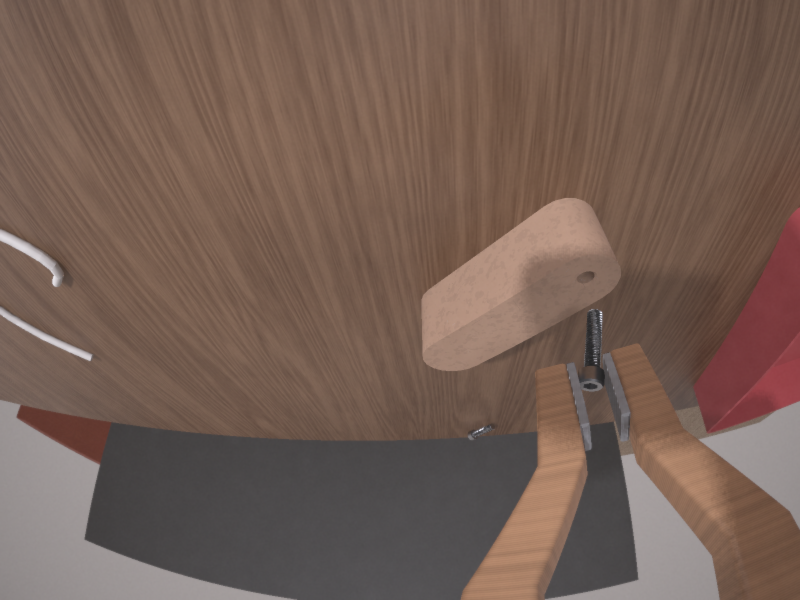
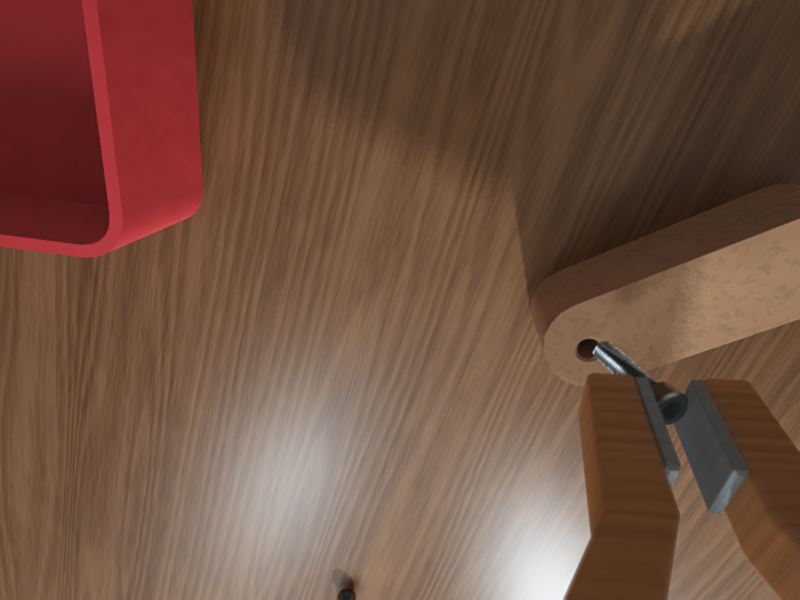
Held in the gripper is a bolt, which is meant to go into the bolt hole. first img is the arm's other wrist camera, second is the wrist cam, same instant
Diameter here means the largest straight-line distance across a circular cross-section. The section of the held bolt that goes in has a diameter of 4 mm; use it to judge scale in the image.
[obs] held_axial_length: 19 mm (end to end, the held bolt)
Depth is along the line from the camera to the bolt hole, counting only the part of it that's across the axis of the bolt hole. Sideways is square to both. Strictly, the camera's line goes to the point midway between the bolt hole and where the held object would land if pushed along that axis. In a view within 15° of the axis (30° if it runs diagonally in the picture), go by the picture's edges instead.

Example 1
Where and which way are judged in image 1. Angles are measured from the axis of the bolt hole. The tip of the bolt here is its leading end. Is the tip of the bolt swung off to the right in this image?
Yes.
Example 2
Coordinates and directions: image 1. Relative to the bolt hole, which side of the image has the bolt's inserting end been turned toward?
Right
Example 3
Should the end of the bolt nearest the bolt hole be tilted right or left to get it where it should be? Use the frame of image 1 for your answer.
left
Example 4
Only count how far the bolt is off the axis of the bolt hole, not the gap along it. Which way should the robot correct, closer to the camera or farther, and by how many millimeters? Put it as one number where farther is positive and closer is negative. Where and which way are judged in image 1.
-3.9 mm
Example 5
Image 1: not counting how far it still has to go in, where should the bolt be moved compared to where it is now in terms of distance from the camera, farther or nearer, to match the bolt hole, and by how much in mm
nearer, 3.9 mm
